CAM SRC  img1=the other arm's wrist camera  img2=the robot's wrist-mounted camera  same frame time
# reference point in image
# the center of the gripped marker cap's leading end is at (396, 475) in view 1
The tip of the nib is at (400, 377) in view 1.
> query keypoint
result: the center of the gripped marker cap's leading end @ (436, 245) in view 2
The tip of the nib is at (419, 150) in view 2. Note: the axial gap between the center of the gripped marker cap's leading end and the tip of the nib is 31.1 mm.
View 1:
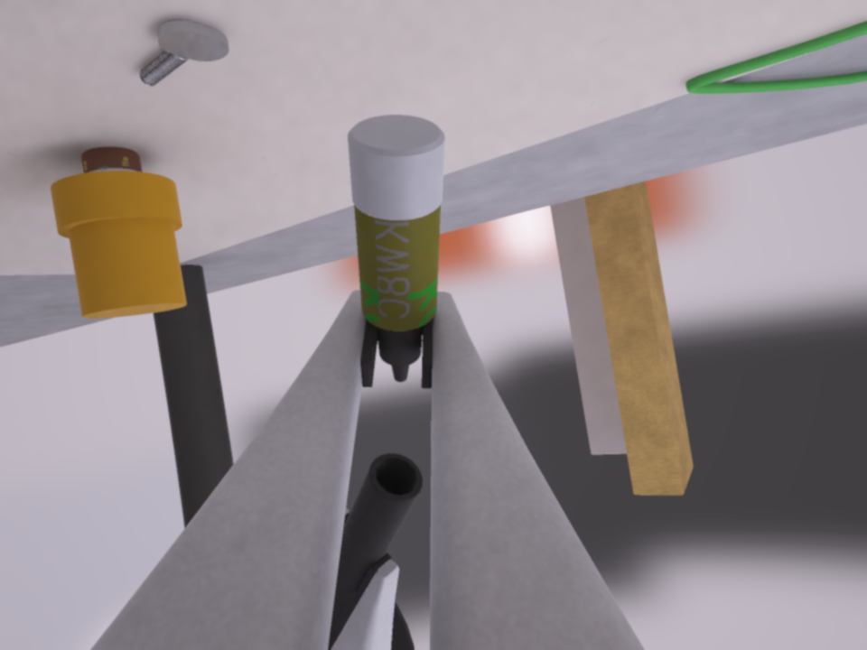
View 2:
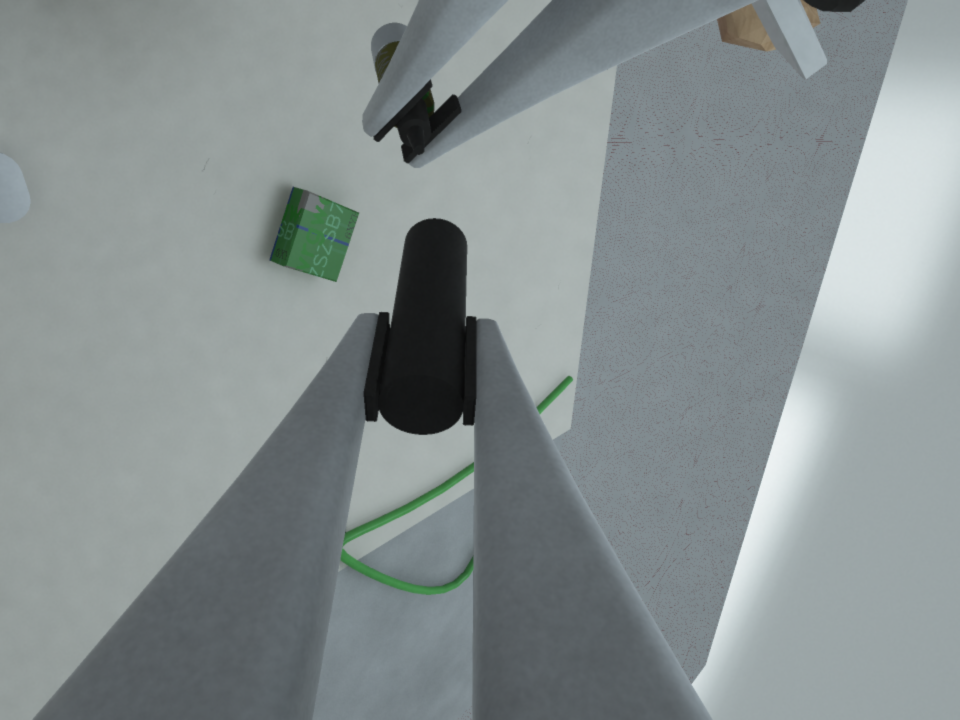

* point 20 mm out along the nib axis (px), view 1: (401, 445)
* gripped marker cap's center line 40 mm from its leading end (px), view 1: (353, 562)
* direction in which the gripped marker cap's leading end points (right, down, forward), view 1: [0.32, -0.73, -0.61]
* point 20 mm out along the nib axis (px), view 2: (433, 209)
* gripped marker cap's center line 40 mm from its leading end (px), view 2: (422, 388)
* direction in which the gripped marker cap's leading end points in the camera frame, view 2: [0.00, -0.66, 0.75]
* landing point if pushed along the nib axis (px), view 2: (413, 148)
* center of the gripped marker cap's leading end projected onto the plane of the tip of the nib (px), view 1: (393, 375)
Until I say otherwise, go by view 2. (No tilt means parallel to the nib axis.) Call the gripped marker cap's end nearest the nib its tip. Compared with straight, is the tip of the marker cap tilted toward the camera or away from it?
The tip is tilted 14° away from the camera.
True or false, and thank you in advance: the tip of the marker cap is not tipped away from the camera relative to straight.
False
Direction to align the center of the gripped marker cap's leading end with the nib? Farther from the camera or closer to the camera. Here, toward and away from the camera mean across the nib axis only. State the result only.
farther
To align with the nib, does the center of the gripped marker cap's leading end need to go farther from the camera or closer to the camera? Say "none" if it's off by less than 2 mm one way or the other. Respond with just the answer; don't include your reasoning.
none
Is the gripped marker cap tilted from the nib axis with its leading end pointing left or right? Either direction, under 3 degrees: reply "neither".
right
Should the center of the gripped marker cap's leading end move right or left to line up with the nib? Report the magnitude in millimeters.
right, 1 mm
